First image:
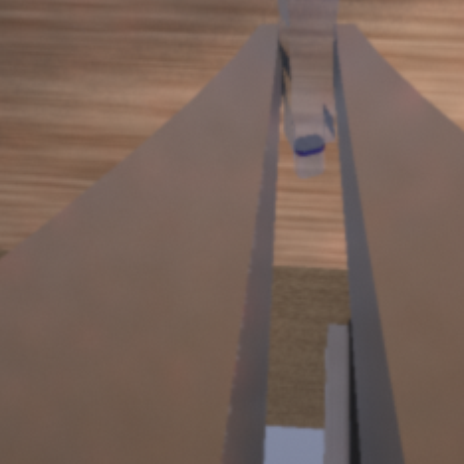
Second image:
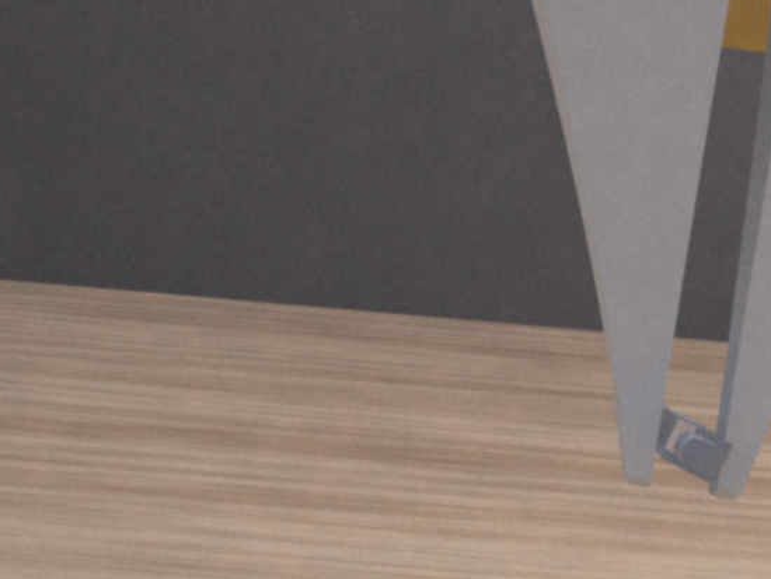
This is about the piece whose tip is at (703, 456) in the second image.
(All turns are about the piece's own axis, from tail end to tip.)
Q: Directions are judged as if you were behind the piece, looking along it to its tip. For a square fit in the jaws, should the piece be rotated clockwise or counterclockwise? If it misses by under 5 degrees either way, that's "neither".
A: clockwise

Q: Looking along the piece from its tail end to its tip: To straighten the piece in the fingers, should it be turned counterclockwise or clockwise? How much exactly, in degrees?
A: 18 degrees clockwise

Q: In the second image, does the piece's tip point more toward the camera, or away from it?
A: toward

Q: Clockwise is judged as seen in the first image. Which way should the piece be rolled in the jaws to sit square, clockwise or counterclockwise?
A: clockwise
